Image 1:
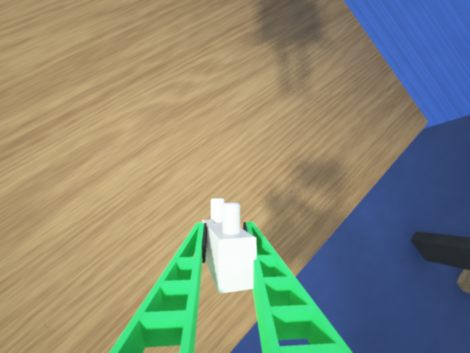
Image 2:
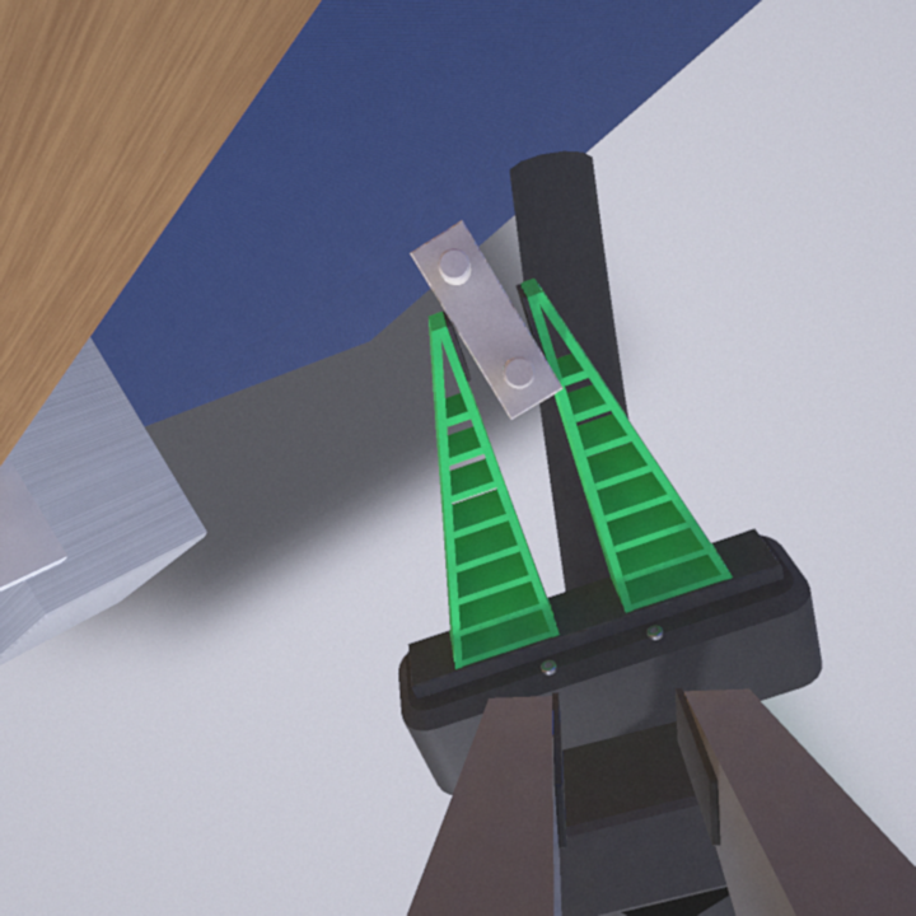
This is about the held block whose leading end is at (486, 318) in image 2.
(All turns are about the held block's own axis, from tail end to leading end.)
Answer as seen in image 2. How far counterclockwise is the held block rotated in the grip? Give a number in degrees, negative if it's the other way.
12

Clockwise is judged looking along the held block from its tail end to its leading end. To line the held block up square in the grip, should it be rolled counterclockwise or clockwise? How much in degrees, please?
12° counterclockwise

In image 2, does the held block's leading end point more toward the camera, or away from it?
toward
